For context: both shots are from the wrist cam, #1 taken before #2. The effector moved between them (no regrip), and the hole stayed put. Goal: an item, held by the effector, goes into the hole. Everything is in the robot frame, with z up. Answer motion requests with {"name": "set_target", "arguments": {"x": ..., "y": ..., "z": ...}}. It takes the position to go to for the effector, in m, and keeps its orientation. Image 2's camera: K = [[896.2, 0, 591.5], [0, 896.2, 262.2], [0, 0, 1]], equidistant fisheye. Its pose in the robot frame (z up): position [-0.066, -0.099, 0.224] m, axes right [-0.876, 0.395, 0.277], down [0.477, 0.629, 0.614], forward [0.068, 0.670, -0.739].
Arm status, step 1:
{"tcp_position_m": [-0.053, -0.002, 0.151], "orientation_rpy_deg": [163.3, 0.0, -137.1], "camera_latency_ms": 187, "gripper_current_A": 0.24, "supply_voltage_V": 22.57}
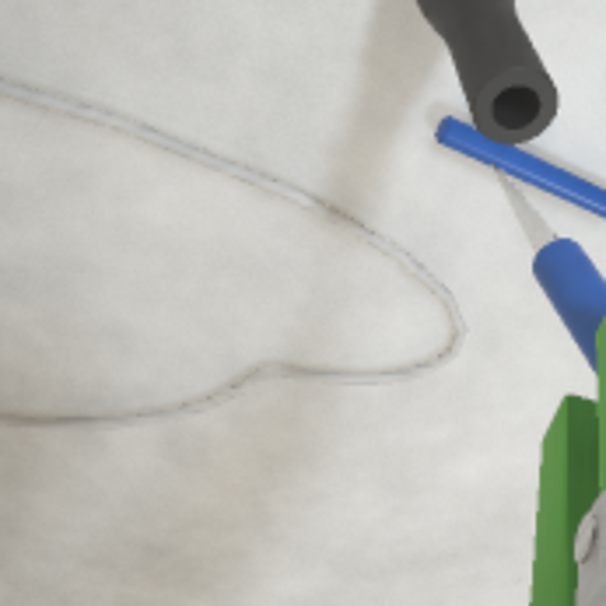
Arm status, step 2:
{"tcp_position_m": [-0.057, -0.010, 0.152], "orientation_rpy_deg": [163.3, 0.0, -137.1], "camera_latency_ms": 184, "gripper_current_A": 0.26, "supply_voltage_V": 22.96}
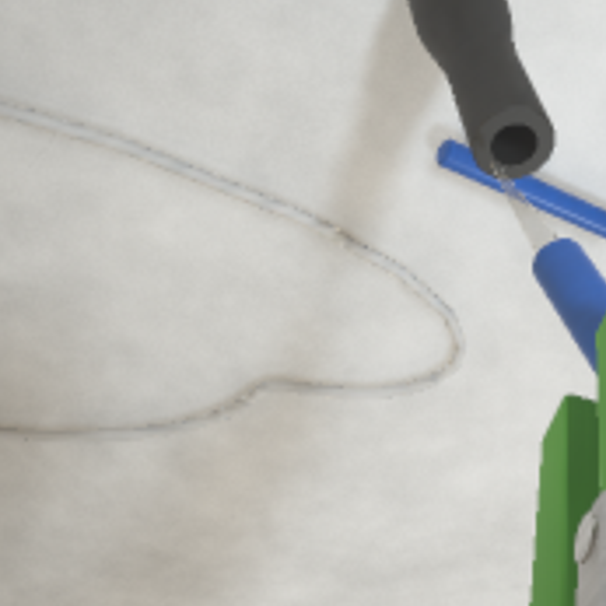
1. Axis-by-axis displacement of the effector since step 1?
[-0.004, -0.008, 0.001]

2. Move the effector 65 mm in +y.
{"name": "set_target", "arguments": {"x": -0.057, "y": 0.055, "z": 0.152}}
